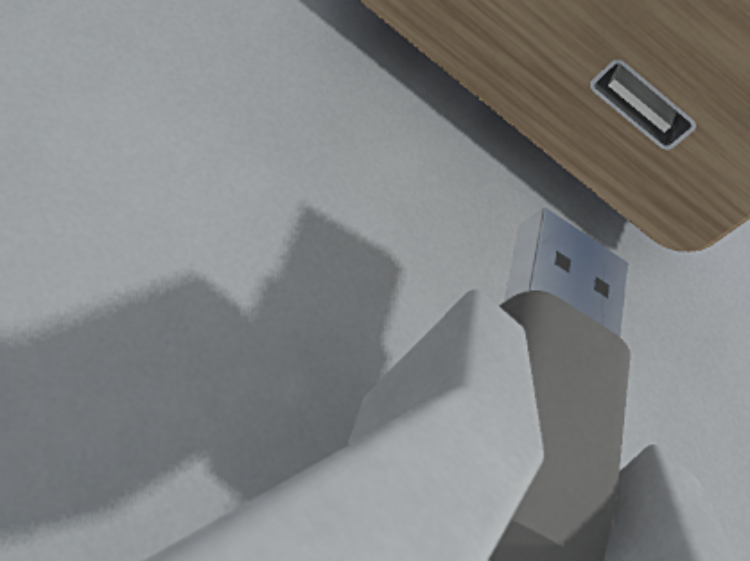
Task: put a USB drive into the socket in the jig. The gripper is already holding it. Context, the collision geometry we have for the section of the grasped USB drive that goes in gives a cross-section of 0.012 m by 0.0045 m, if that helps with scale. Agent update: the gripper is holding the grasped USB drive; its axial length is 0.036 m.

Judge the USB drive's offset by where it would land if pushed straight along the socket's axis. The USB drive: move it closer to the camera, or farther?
Farther
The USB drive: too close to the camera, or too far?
Too close
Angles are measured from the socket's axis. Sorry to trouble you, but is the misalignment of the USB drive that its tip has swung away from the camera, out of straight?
No
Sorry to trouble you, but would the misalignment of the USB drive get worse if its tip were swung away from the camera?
No
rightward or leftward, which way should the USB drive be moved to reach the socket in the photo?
rightward
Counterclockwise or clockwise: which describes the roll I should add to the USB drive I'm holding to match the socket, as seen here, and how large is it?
Counterclockwise, 4.0°.
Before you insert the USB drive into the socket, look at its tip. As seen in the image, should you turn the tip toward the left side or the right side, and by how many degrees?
The right side, 11.1 degrees
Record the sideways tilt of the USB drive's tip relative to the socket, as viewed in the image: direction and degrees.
Left, 11.1°
